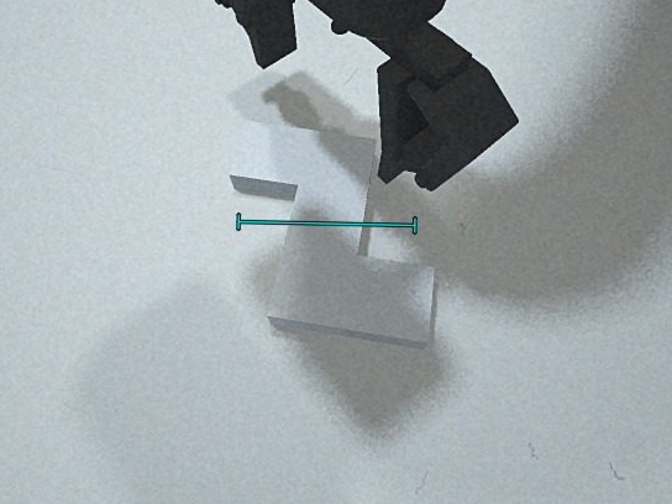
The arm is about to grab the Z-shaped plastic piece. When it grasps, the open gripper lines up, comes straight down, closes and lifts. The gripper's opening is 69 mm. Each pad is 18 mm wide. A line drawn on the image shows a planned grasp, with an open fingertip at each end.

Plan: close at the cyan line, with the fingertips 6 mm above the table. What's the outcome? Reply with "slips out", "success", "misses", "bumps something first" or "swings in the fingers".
success
